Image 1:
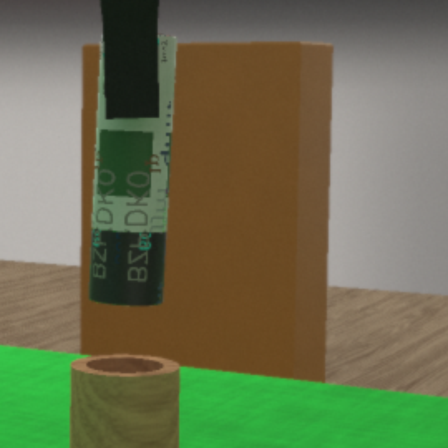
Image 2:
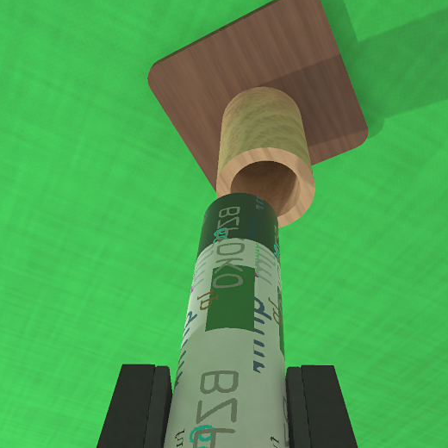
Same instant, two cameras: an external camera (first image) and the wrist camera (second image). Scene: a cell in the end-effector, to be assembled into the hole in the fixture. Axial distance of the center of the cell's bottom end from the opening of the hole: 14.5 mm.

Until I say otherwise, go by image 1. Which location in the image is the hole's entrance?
(124,365)

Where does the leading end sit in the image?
(125,301)

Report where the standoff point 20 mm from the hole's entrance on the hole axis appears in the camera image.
(125,283)

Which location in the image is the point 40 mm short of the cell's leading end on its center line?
(133,138)

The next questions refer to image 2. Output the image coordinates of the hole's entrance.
(265,191)

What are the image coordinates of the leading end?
(240,223)

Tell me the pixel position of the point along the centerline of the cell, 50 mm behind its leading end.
(229,406)

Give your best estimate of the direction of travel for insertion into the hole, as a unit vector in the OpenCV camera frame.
[0.02, -0.60, 0.80]

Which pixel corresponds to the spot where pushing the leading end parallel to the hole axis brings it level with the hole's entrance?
(241,190)

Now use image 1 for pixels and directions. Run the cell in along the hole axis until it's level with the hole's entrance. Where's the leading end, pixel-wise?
(124,359)

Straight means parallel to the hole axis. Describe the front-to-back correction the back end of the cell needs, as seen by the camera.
Leaning toward the camera

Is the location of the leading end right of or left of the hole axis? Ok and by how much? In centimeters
0.00 cm

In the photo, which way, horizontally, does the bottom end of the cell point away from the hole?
Left

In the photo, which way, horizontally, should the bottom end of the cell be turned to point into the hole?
Right

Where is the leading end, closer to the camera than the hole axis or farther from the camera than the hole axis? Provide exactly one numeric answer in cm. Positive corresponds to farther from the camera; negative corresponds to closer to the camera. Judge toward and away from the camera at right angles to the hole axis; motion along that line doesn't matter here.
0.65

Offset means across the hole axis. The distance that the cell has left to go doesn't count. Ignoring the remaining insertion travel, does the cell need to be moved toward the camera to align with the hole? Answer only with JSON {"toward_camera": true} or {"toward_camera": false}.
{"toward_camera": true}
